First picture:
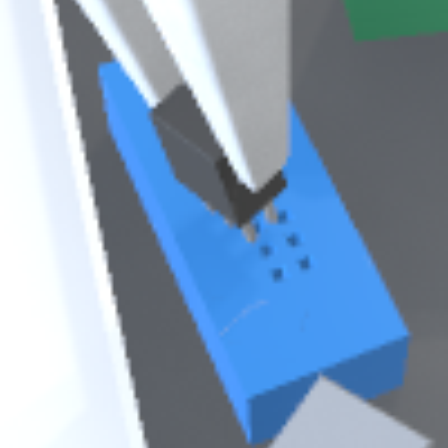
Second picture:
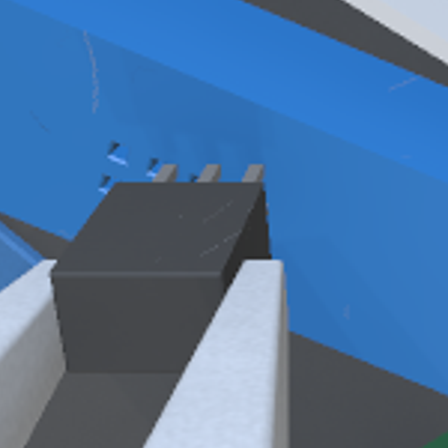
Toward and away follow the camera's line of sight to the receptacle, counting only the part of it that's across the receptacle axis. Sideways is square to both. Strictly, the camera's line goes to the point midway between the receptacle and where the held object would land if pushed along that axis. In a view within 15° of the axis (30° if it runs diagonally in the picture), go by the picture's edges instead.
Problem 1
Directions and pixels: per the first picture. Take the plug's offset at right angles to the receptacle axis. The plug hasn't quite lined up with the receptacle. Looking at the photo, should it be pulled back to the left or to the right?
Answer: It should be pulled back to the right.

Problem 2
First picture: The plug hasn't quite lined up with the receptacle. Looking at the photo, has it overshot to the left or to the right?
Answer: It has overshot to the left.

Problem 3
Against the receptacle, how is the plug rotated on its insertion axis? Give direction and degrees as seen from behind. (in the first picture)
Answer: Anticlockwise 22°

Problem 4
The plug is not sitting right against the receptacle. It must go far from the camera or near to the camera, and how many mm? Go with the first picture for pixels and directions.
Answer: Near to the camera, by 5.7 mm.

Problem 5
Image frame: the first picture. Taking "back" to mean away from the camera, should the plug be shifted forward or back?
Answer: forward

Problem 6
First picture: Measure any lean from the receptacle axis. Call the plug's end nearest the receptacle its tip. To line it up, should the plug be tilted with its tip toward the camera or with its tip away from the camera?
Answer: Tilt it 3° with its tip away from the camera.

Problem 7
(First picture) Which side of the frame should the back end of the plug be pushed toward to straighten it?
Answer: Right

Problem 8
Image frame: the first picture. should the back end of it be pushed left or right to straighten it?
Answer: right

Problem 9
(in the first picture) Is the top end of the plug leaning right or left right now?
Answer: Left
